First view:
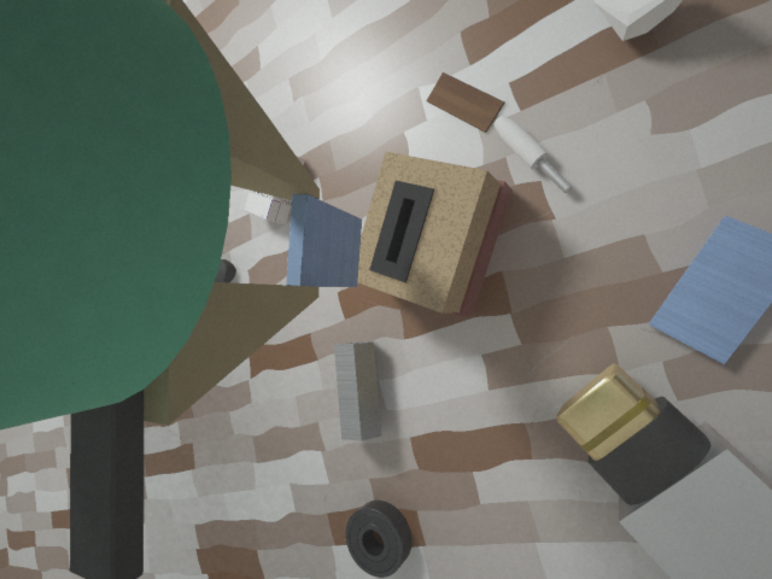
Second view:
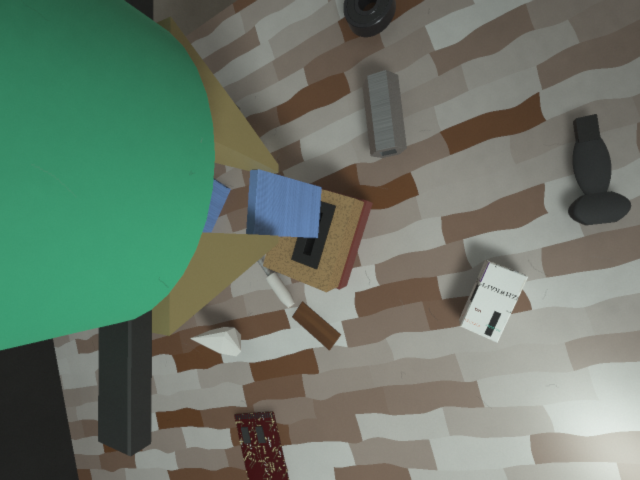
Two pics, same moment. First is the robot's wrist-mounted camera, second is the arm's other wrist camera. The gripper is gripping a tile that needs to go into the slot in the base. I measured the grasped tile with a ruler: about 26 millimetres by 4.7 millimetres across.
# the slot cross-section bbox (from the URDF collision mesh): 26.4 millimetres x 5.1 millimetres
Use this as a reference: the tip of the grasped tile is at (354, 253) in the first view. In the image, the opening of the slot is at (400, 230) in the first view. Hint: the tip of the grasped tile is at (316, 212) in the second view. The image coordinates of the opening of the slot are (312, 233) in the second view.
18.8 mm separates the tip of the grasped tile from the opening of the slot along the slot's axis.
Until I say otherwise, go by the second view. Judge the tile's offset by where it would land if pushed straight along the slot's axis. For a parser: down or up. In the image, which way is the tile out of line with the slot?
up
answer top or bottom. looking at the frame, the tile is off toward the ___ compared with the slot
top
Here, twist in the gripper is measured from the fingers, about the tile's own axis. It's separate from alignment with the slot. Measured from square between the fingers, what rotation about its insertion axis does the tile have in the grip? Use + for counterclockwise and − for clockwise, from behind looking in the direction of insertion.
-4.7°
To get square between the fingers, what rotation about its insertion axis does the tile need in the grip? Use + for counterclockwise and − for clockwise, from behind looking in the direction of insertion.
4.7°
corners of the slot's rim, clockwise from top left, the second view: (315, 210), (322, 213), (310, 255), (302, 253)
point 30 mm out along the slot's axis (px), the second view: (288, 233)
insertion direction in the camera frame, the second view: [0.38, -0.01, 0.93]
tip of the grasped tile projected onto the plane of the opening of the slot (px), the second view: (328, 214)
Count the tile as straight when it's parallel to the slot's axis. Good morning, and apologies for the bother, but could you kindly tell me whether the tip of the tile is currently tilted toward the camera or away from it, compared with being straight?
Toward
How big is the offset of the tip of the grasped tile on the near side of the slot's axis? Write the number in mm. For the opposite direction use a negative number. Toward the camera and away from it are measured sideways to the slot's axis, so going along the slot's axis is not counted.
+9.2
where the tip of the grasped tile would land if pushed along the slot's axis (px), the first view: (377, 257)
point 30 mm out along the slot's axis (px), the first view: (362, 218)
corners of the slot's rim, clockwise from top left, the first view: (404, 198), (414, 200), (396, 263), (385, 260)
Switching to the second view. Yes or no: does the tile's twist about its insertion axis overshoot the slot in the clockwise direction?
No
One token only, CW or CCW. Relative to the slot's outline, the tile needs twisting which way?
CW
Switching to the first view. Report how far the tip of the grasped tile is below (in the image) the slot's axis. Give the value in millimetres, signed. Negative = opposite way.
+13.1
